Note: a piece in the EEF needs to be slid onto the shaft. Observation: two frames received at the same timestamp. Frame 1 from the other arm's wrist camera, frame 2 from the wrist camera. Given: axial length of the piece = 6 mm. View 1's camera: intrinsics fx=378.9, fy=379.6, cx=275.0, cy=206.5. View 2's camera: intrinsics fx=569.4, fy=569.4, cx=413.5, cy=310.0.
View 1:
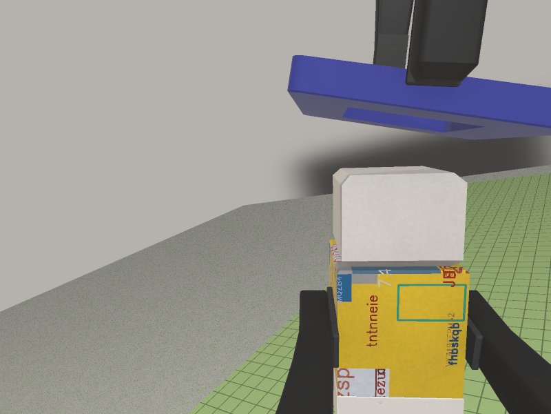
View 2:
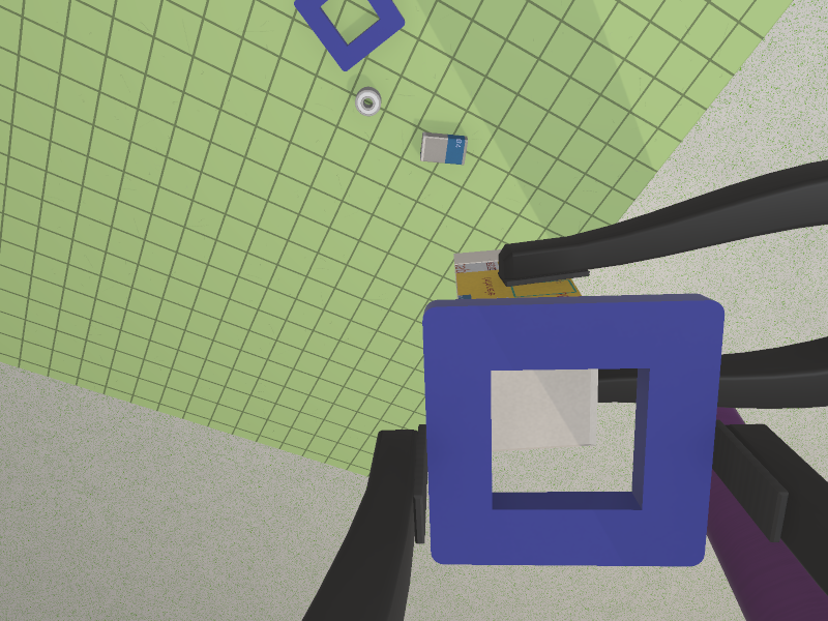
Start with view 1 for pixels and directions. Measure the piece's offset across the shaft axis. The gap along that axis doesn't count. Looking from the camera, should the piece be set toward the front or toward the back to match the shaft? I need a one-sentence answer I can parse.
It should be set toward the back.
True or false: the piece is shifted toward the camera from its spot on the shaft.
True
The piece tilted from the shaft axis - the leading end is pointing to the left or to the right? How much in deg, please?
10° left
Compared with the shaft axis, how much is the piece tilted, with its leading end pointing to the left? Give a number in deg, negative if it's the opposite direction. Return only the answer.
+10
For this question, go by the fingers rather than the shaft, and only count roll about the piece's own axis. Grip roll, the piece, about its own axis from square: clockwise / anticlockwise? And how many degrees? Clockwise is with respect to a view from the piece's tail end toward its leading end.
0°
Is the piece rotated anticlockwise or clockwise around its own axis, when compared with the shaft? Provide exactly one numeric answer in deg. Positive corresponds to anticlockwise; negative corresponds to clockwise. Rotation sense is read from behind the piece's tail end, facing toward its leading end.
-3
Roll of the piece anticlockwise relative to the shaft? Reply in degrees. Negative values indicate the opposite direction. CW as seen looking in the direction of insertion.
-3
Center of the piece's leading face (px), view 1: (402,121)
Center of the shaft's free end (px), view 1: (390,170)
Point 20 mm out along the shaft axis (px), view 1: (391,83)
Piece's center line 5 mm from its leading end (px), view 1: (406,98)
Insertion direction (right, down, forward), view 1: [0.03, 0.99, 0.17]
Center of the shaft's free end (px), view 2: (536,403)
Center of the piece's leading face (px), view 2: (561,427)
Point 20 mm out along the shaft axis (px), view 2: (554,467)
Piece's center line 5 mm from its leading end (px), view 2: (566,439)
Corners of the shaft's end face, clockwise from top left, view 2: (479,360), (591,352), (589,443), (485,450)
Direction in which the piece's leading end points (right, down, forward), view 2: [0.06, -0.22, 0.97]
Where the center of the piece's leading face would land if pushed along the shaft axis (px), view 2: (550,394)
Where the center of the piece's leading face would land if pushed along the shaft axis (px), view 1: (401,170)
